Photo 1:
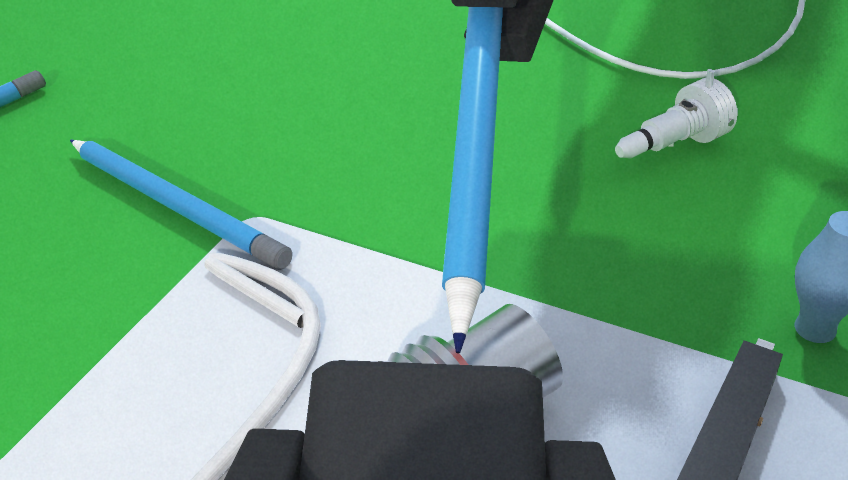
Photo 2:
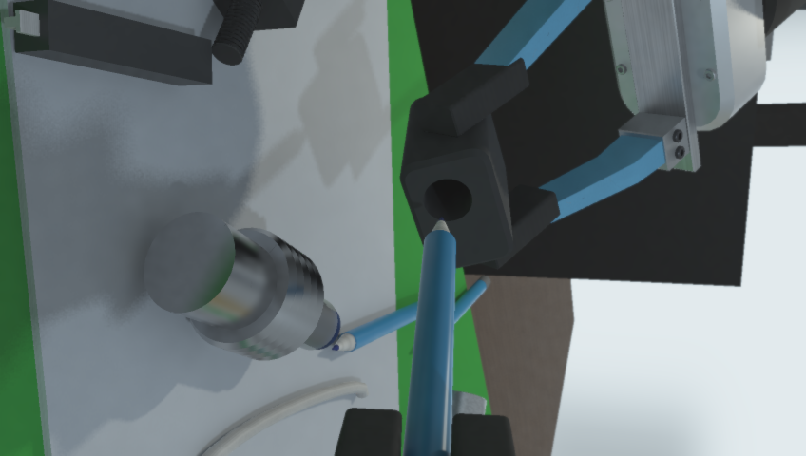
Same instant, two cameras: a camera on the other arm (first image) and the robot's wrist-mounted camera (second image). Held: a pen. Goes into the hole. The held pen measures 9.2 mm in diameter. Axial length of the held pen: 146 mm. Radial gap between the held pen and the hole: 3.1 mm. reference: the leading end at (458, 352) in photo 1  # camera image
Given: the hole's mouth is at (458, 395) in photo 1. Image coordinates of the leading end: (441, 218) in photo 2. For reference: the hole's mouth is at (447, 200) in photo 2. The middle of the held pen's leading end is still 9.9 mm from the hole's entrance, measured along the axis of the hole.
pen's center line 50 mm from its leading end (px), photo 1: (473, 158)
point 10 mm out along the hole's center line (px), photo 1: (459, 348)
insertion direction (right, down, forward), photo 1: [-0.04, 0.84, -0.54]
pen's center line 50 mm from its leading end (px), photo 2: (435, 314)
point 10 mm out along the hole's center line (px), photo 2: (447, 217)
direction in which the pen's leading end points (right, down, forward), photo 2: [0.07, -0.48, 0.87]
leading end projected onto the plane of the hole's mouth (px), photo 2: (442, 202)
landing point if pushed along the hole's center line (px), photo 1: (457, 398)

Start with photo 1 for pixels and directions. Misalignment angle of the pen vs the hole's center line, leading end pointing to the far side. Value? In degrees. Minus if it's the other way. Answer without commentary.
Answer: 0

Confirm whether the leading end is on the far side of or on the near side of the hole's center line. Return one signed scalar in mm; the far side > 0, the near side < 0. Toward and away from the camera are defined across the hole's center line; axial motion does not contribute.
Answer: 1.8

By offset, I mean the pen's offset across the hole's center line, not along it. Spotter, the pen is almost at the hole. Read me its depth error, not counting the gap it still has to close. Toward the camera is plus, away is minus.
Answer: -1.8 mm

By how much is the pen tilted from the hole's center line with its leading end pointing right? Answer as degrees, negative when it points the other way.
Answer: -3

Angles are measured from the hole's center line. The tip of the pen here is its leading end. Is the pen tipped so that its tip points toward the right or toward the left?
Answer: Its tip points toward the left.
